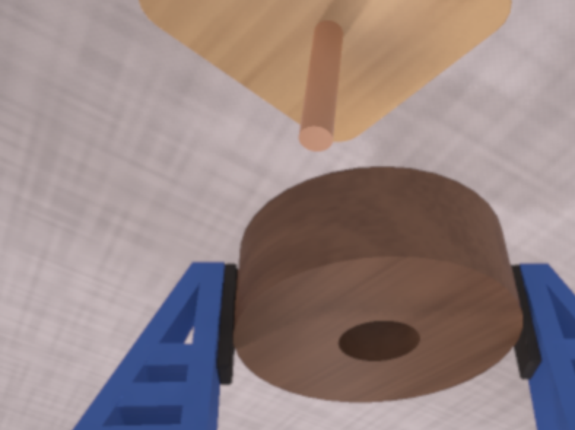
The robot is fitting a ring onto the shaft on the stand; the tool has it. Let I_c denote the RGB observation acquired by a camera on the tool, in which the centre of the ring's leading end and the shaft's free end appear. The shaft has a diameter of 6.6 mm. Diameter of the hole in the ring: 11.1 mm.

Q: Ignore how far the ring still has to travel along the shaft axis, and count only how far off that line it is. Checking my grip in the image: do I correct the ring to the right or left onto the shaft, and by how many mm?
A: Left, 11 mm
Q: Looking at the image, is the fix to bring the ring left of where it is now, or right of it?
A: The fix is to bring it left.
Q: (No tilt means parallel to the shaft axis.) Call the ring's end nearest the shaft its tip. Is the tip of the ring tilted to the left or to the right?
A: The tip is tilted to the left.
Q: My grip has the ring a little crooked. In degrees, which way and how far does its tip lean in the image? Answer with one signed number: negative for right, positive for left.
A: 6°
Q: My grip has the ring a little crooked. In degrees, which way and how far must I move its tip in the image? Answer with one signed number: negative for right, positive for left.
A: -6°
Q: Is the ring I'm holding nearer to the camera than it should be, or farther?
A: It's nearer than it should be.
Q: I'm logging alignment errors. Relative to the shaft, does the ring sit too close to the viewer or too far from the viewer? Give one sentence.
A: It sits too close to the viewer.
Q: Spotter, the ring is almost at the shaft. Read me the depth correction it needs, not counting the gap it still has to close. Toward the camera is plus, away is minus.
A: -11 mm
